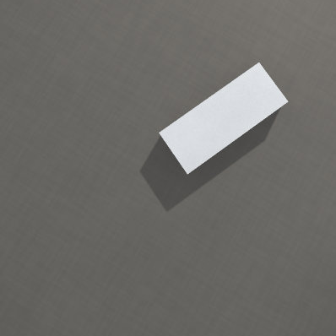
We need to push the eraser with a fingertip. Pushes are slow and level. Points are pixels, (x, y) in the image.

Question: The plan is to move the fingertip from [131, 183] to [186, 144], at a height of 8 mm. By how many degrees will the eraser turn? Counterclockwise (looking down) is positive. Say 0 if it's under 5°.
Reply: 0

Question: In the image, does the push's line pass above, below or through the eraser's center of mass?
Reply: Through it
